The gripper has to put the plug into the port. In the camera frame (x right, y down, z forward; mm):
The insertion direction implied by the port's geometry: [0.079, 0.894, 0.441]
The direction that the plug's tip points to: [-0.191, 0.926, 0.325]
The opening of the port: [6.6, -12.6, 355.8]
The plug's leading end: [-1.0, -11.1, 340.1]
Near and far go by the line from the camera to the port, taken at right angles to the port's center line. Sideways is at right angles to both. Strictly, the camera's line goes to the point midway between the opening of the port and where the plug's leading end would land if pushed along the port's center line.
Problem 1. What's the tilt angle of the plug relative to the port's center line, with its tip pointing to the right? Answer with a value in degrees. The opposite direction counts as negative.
-16

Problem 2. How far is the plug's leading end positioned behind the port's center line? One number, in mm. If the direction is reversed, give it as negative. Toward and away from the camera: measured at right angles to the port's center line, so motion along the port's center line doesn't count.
-14.5

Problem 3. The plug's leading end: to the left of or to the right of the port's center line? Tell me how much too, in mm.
Left, 7.5 mm

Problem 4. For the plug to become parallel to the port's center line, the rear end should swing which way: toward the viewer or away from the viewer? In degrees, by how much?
Toward, 7 deg
